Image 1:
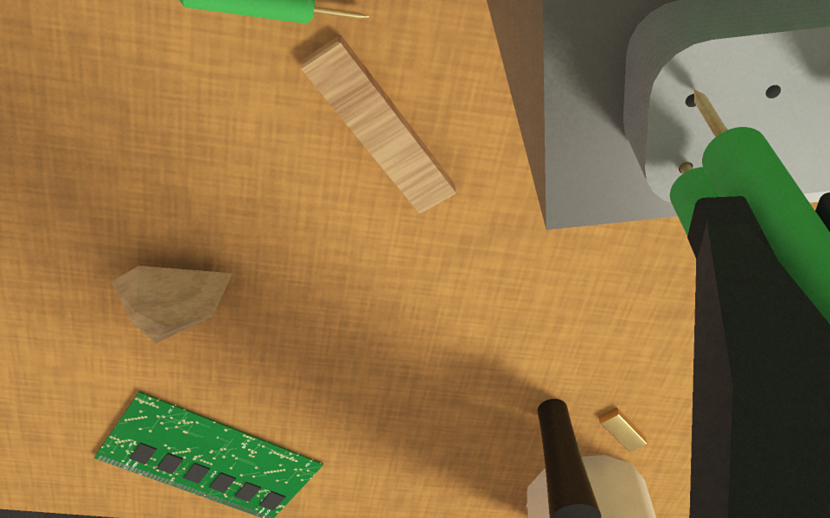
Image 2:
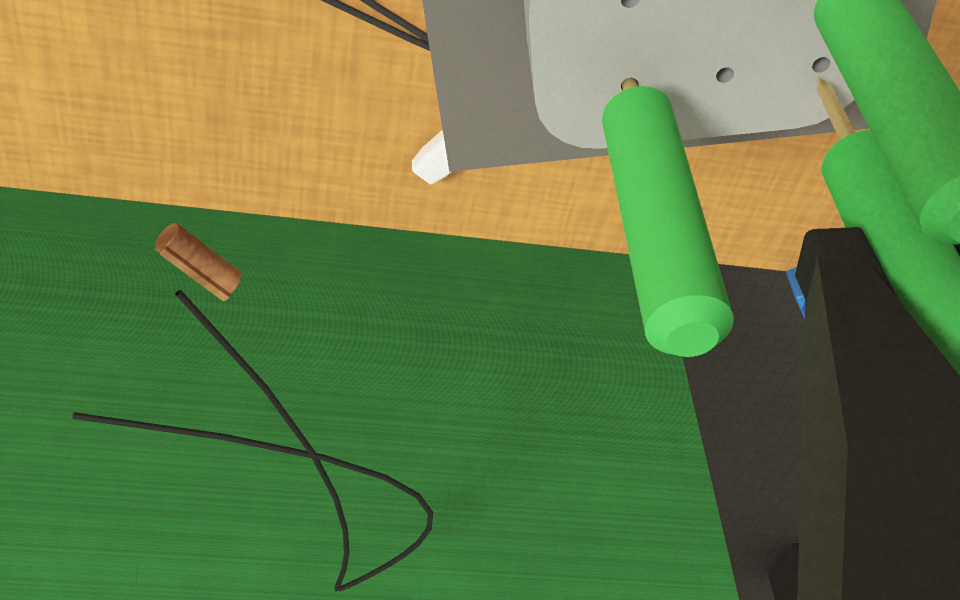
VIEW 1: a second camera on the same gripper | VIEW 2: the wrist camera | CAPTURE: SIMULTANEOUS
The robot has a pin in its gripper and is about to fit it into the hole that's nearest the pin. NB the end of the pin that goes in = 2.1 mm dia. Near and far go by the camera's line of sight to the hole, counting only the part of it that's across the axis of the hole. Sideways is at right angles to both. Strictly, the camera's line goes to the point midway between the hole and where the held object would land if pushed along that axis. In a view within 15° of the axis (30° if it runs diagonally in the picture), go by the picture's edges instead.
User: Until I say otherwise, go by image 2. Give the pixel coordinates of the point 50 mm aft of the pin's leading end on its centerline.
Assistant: (944, 332)

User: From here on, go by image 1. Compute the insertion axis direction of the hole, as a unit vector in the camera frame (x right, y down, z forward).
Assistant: [-0.03, -0.61, 0.79]

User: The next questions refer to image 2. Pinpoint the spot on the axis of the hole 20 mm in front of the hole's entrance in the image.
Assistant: (864, 152)

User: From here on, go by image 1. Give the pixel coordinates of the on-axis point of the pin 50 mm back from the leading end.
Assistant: (816, 288)

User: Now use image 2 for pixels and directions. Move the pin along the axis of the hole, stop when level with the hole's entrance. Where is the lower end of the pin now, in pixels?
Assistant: (818, 77)

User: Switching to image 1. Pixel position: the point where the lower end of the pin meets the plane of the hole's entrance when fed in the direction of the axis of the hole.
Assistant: (694, 89)

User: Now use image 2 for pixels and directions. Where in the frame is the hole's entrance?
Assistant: (821, 64)

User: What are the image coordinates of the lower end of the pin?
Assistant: (818, 77)

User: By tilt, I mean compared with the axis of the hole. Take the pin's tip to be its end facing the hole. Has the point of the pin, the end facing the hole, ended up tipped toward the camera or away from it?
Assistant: Away from it

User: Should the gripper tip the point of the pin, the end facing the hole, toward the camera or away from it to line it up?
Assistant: Toward the camera

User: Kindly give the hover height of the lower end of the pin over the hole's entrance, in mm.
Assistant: 0.2 mm

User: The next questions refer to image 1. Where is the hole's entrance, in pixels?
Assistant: (692, 100)

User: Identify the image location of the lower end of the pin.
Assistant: (694, 90)

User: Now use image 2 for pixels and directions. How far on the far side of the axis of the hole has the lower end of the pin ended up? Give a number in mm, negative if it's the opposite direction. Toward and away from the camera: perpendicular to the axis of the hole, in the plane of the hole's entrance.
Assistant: 1.7

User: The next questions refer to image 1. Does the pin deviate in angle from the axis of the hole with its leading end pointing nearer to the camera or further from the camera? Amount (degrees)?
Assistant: Nearer, 2 deg

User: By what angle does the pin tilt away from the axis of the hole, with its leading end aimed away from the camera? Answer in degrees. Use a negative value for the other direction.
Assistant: -2
